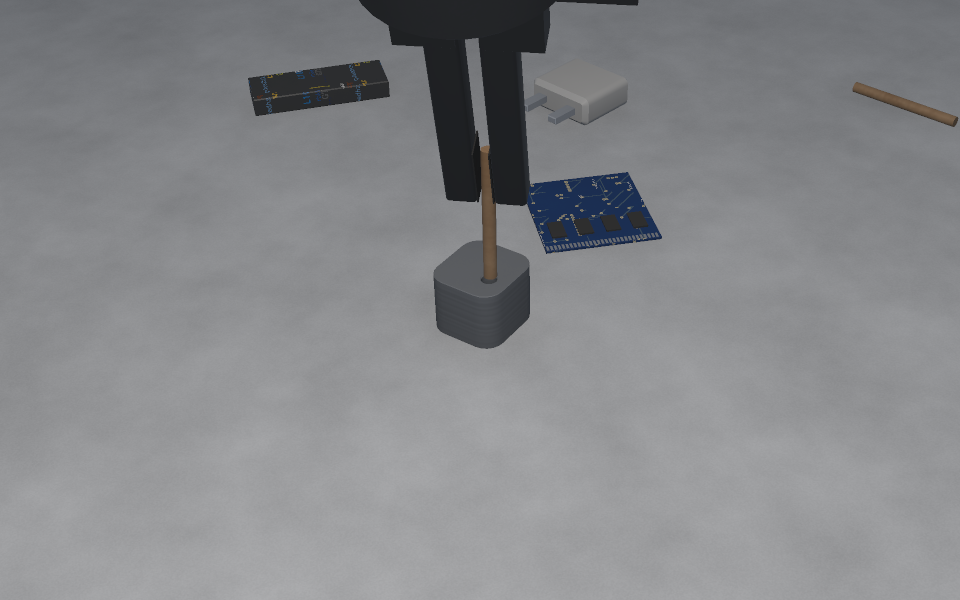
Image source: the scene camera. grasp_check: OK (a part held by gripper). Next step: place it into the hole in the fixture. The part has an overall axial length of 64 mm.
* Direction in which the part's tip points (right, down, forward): [0.02, 0.81, 0.58]
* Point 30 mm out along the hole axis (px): x=487, y=222
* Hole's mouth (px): x=488, y=278
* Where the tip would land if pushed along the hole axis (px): x=490, y=278
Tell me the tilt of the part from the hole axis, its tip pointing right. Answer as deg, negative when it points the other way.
-0.3
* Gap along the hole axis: 1.7 mm
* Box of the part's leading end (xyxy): [483, 271, 497, 279]
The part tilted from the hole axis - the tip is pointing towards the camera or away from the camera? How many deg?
1.4° towards
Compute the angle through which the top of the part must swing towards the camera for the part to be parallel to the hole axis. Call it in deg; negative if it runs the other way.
+1.4
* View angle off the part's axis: 55.3°
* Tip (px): x=490, y=275
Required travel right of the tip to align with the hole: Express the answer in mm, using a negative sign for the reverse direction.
-0.7
